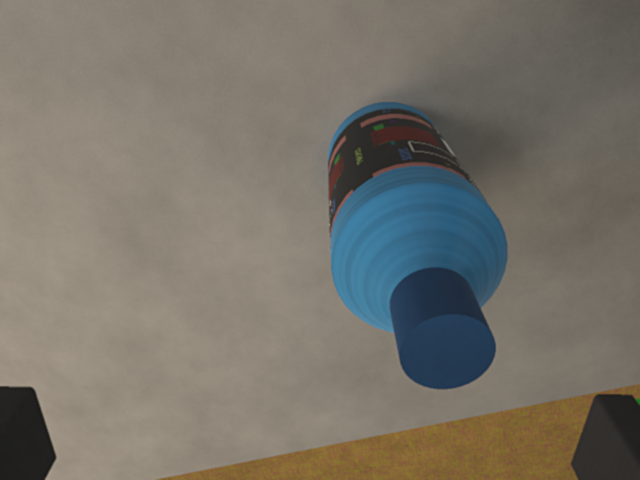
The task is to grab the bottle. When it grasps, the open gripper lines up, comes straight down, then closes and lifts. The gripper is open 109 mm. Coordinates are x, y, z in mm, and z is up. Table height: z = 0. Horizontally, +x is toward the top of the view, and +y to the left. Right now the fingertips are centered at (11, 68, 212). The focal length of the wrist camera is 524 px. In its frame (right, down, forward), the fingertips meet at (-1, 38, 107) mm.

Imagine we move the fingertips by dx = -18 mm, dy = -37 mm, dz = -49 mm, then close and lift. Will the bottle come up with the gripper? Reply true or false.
true
